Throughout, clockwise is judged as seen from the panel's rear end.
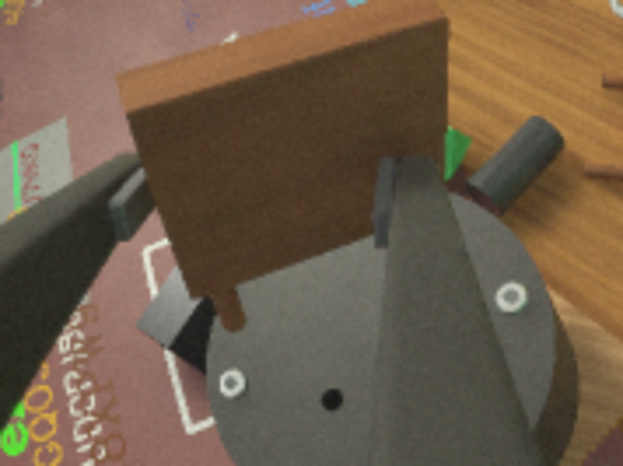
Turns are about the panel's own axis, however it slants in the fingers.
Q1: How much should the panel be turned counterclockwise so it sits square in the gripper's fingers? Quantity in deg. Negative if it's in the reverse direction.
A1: -27
